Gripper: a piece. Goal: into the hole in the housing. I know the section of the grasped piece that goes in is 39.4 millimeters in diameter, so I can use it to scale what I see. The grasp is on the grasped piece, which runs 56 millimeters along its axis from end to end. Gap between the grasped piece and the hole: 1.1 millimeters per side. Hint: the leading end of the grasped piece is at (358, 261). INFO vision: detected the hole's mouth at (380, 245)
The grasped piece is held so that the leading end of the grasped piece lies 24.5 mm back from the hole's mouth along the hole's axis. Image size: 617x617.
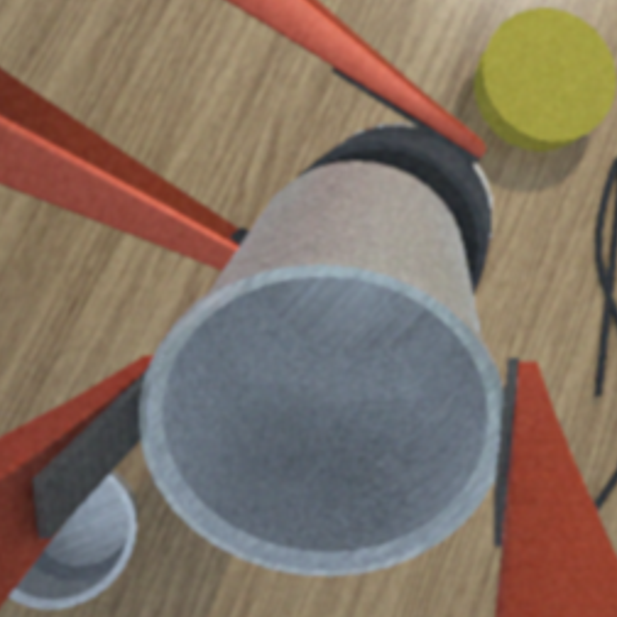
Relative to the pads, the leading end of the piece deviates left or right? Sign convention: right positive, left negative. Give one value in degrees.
-6
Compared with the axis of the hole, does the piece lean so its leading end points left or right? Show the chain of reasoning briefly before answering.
Leading end at (358, 261)
50 mm back along its center line: (330, 406)
If it were straight, that would be at (291, 357)
The difference has a component of 36.1 px right
At about 7.14 px/mm, that's 36.1 / 7.14 = 5.1 mm
Its tail end leans asin(5.1 / 50) = 6° that way, so its leading end points left
Final answer: left
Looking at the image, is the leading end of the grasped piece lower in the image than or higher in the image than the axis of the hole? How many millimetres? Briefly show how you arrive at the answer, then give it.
Leading end at (358, 261), hole at (380, 245)
Gap along the axis ≈ 24.5 mm
Pushed straight in, it lands at (380, 230)
Its miss has a component of 14.9 px up in the image
Scale that way ≈ 4.57 px/mm
Offset = 14.9 / 4.57 = 3.3 mm
Final answer: higher, 3.3 mm
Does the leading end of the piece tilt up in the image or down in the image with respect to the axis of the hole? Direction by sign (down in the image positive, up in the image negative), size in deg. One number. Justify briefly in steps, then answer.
Leading end at (358, 261)
50 mm back along its center line: (330, 406)
If it were straight, that would be at (291, 357)
The difference has a component of 50.6 px down in the image
At about 6.76 px/mm, that's 50.6 / 6.76 = 7.5 mm
Its tail end leans asin(7.5 / 50) = 9° that way, so its leading end points up in the image
Final answer: -9
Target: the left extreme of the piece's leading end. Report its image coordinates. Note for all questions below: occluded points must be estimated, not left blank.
(252, 265)
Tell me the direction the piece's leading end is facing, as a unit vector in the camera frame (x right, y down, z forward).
[-0.08, -0.35, 0.93]
